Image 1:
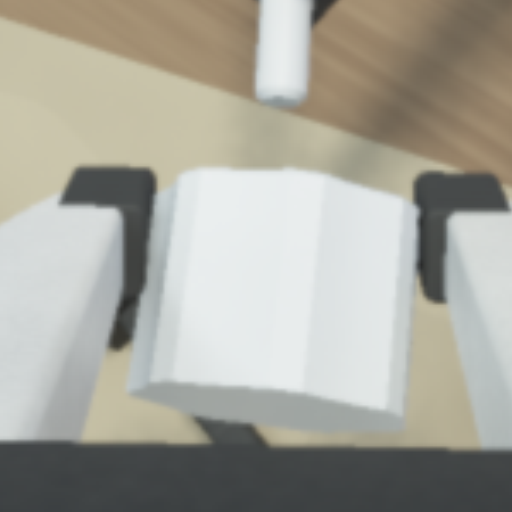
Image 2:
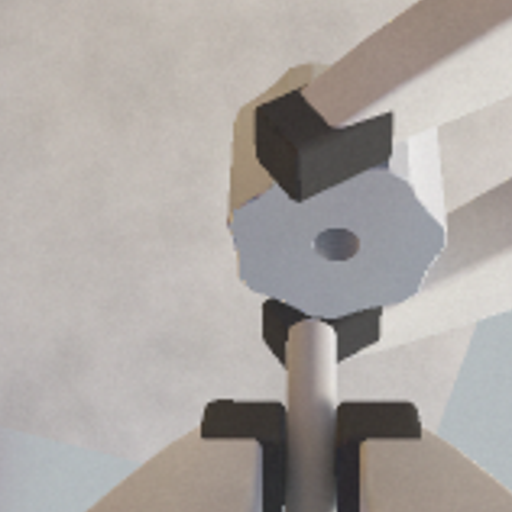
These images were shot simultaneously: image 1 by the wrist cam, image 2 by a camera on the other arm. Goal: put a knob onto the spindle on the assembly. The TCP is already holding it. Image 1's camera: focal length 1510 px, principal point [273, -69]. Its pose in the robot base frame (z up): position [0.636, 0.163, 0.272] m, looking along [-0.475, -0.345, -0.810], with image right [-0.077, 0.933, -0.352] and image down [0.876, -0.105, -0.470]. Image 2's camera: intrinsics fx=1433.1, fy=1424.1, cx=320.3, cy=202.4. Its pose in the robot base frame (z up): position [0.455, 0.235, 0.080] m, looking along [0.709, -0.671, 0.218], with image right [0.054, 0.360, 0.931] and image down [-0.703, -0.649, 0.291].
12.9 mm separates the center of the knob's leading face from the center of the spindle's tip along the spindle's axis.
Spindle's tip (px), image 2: [311, 329]
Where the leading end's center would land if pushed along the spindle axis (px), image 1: [296, 93]
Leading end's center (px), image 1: [290, 207]
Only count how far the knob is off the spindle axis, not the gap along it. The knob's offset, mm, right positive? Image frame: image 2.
3 mm
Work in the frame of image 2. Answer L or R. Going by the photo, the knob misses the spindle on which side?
R
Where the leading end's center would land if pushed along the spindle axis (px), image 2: [337, 320]
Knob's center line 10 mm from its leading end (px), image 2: [335, 194]
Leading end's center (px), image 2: [336, 244]
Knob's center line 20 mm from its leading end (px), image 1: [269, 397]
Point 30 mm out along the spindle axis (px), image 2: [311, 164]
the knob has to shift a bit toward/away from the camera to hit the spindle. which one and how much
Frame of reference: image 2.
away, 2 mm
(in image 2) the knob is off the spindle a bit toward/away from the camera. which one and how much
toward, 2 mm
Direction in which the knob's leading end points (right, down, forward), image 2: [0.00, 0.68, -0.74]
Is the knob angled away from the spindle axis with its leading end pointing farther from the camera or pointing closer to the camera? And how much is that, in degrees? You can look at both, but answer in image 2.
Closer, 3 deg
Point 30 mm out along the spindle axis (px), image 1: [265, 373]
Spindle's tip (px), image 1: [280, 102]
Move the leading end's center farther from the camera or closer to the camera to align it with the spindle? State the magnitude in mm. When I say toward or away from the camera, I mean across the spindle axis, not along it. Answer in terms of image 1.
Farther, 3 mm
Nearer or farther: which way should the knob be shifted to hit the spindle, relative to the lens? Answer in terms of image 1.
Farther
